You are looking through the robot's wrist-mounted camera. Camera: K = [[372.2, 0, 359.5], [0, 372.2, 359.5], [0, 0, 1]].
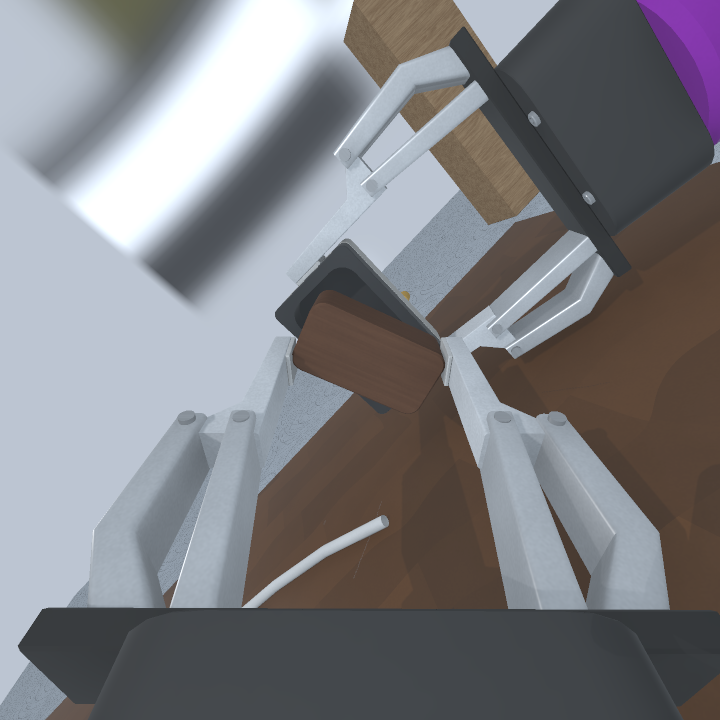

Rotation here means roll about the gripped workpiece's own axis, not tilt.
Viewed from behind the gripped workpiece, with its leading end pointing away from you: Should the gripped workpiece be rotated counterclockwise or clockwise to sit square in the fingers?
Counterclockwise

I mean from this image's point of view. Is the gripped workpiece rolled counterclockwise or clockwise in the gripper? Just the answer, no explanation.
Clockwise

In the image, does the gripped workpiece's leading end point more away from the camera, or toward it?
Away
